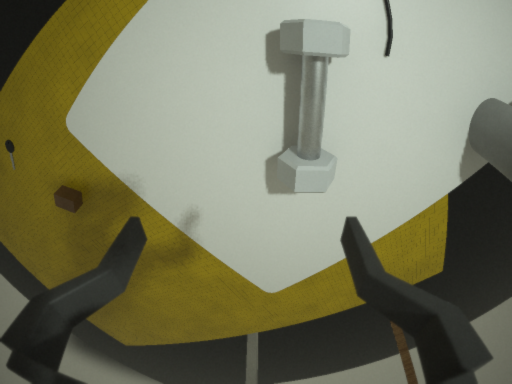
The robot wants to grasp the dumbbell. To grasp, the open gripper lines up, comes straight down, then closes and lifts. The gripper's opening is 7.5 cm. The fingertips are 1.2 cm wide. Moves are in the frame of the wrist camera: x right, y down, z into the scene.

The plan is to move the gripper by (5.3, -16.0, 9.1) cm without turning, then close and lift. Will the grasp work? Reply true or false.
false
